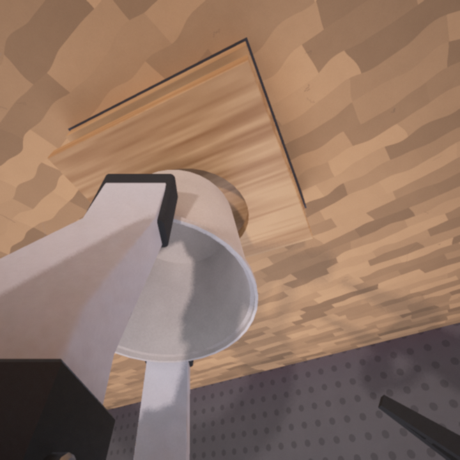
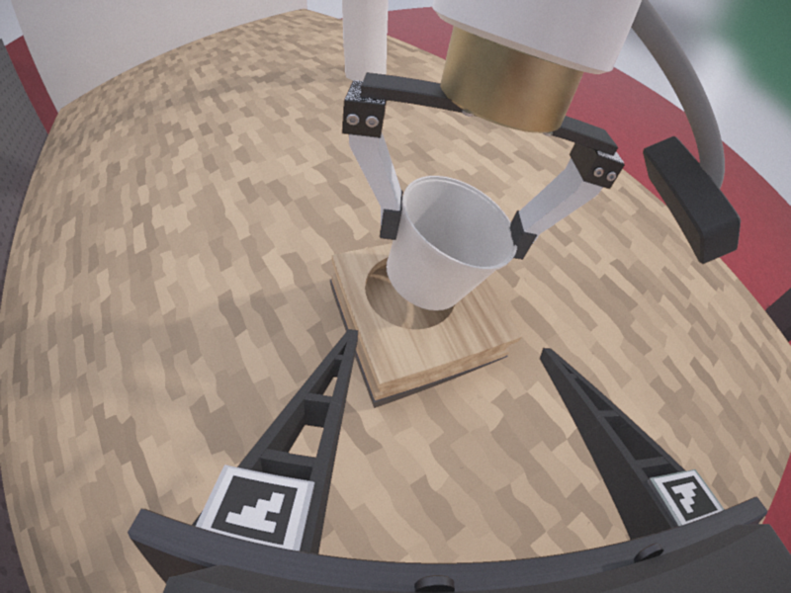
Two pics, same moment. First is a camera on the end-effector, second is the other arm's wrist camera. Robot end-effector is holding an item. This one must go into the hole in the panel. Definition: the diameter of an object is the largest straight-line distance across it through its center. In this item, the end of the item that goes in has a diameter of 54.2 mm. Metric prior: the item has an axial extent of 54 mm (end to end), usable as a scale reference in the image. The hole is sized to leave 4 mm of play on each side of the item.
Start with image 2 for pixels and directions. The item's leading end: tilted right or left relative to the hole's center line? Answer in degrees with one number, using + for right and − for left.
-10

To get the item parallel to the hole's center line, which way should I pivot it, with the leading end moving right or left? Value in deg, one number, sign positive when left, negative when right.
-10

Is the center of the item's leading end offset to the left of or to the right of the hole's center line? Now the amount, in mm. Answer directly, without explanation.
Right, 6.6 mm

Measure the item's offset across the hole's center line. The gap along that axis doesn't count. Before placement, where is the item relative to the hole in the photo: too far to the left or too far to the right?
It's too far to the right.

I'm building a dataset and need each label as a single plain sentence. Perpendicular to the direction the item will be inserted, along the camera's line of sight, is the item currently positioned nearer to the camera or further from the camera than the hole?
It is positioned further from the camera.

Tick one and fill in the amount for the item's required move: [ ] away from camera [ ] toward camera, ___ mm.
Toward camera, 6.4 mm
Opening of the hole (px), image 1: [191, 217]
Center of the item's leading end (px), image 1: [178, 221]
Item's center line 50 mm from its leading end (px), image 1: [159, 294]
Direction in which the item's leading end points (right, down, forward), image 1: [0.00, -0.55, 0.84]
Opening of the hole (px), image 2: [411, 289]
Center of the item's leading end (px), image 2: [426, 274]
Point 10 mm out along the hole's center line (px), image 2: [414, 280]
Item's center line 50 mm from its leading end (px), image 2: [460, 222]
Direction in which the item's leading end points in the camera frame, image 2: [-0.32, 0.54, 0.78]
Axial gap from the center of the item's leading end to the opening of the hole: 11.4 mm
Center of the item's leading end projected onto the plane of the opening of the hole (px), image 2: [422, 285]
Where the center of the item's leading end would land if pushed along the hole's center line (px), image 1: [181, 206]

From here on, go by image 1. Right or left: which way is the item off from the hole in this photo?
It's off to the left.

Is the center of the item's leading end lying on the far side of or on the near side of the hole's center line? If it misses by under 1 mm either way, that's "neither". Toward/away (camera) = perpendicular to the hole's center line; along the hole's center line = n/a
Near side
